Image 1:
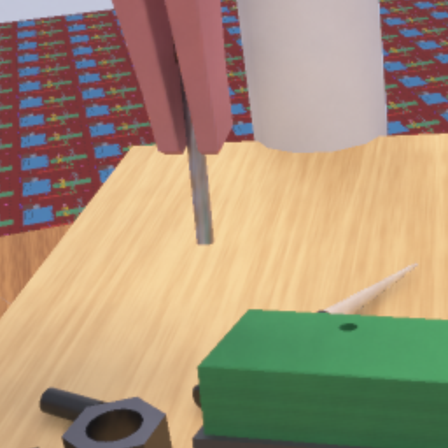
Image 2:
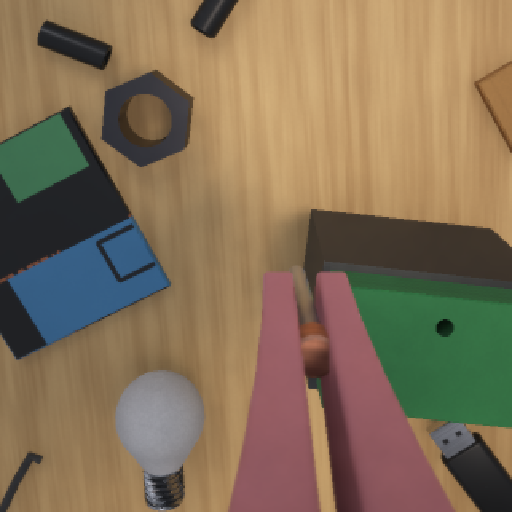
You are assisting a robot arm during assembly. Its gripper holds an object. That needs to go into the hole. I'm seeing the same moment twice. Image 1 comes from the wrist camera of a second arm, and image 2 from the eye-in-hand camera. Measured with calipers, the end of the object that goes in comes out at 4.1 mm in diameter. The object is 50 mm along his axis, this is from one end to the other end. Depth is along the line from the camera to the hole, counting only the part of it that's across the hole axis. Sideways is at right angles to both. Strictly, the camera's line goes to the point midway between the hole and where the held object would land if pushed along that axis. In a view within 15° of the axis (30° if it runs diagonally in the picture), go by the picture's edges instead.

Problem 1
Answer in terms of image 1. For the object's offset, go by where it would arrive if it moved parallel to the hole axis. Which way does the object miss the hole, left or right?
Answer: left
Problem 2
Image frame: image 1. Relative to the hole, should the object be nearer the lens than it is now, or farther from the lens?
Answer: Nearer
